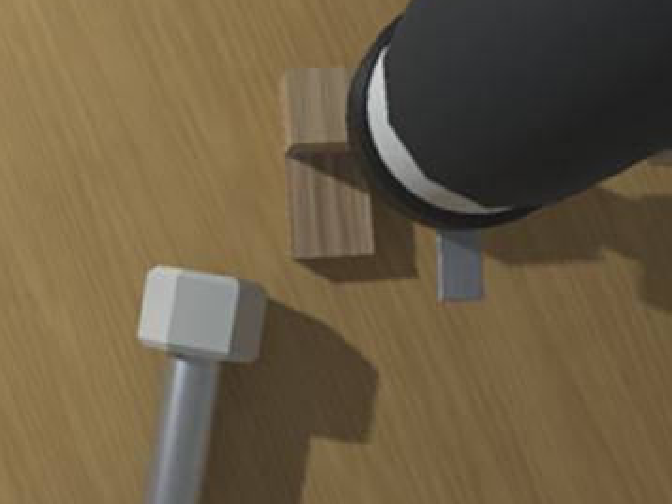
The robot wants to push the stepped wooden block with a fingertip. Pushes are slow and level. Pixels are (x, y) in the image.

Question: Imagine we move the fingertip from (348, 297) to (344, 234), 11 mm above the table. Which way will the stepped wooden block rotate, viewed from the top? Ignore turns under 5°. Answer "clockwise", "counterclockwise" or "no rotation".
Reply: no rotation
